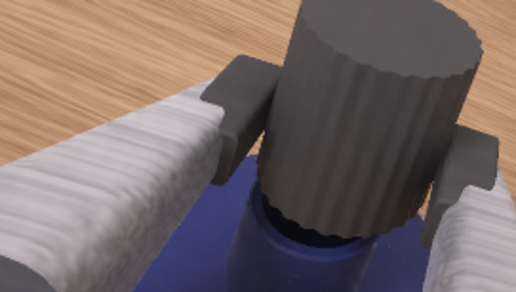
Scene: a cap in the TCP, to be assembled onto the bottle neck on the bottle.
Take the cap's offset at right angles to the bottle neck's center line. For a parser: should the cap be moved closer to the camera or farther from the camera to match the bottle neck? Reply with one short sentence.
It should be moved closer to the camera.

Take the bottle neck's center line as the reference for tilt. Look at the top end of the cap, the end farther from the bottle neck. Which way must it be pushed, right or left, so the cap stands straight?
Right

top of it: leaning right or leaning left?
left

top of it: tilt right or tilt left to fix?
right

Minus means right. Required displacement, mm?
2.1 mm
